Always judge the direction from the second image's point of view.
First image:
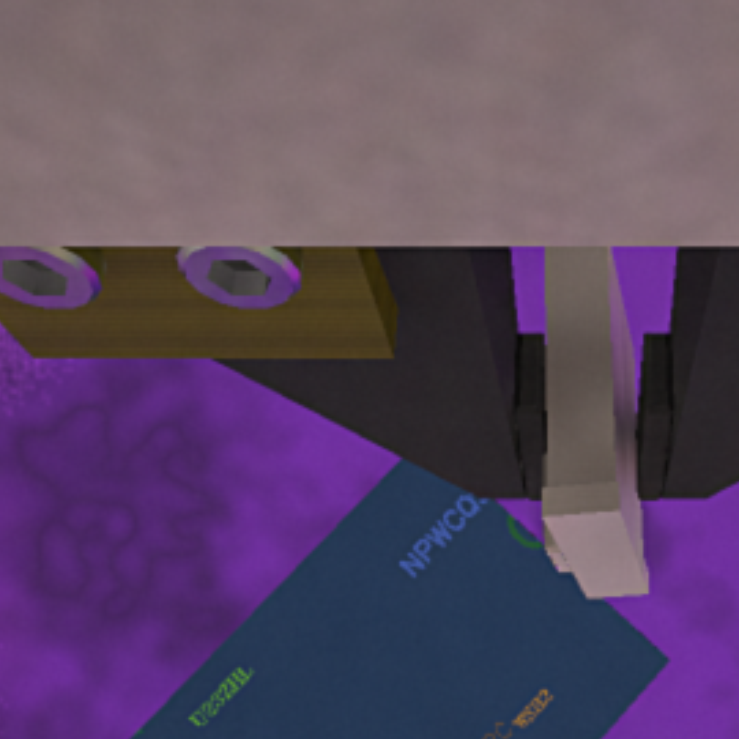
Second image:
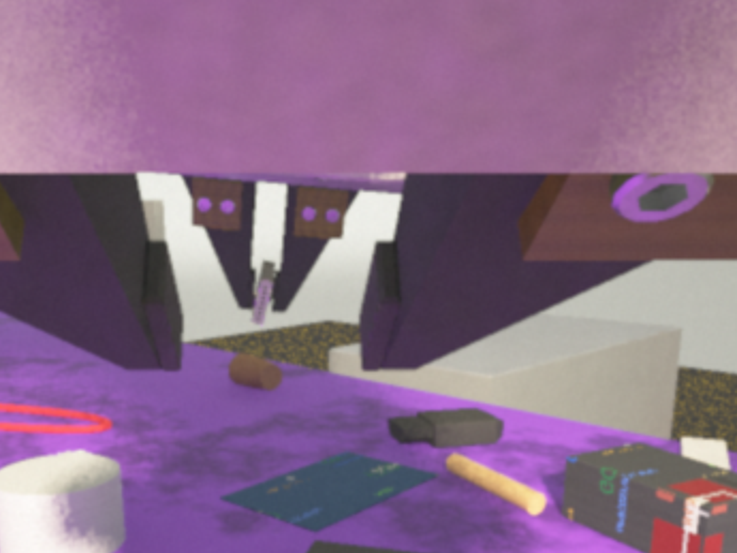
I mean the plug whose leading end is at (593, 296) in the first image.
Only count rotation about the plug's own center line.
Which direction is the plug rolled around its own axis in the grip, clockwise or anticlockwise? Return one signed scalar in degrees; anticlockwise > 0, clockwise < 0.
-9

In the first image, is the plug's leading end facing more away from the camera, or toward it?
Away
